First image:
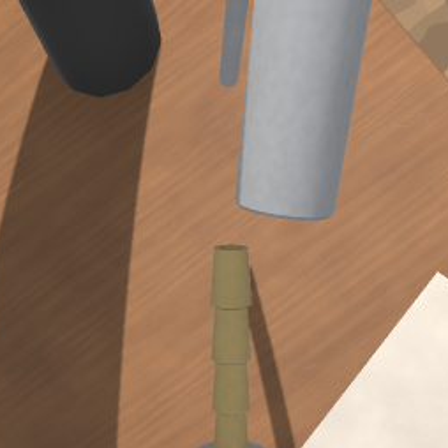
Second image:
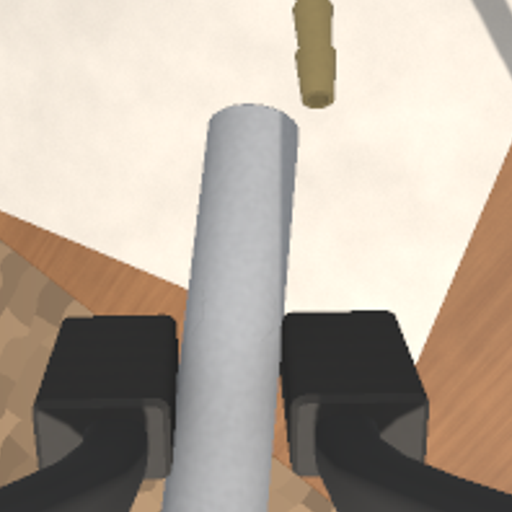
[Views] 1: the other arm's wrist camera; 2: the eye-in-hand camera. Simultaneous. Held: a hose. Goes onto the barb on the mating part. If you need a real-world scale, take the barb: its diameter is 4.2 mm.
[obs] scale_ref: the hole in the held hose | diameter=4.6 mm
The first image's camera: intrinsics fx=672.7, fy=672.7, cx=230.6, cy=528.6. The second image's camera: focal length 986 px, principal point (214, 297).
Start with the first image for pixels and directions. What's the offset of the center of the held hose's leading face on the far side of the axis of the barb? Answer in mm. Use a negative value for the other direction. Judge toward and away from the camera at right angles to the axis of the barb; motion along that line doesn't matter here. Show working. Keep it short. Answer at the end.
The first image: leading end at (284, 209), barb at (231, 247)
The second image: leading end at (253, 126), barb at (318, 100)
Let g be the gap along the axis, d the offset away from the first image's camera, and s the offset to the right in the first image
s ≈ 4.8 mm
In the first image it looks 3.1 mm out along the axis: 0.99 g + 0.17 d - 0.01 s = 3.1
In the second image it looks -6.3 mm across the axis (right is positive): 0.39 d - 0.92 s = -6.3
Solving: g = 4.0 mm, d = -4.8 mm
So: -4.8
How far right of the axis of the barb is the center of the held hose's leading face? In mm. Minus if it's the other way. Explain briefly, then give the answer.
Leading end at (284, 209), barb at (231, 247)
Gap along the axis ≈ 3.9 mm
Pushed straight on, it lands at (282, 257)
Its miss has a component of 51.4 px right
Scale that way ≈ 10.69 px/mm
Offset = 51.4 / 10.69 = 4.8 mm
So: 4.8
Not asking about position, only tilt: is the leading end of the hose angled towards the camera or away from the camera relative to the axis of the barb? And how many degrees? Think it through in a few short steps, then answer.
Leading end at (284, 209)
10 mm back along its center line: (303, 72)
If it were straight, that would be at (289, 71)
The difference has a component of 0.4 px towards the camera
At about 0.8 px/mm, that's 0.4 / 0.8 = 0.5 mm
Its tail end leans asin(0.5 / 10) = 3° that way, so its leading end points away from the camera
So: 3° away
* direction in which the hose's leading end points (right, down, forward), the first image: [-0.10, 0.81, 0.58]
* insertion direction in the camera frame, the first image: [0.00, 0.85, 0.53]
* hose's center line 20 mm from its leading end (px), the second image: (233, 323)
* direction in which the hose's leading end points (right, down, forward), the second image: [0.10, -0.93, 0.35]
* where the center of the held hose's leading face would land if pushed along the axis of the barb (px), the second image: (252, 91)
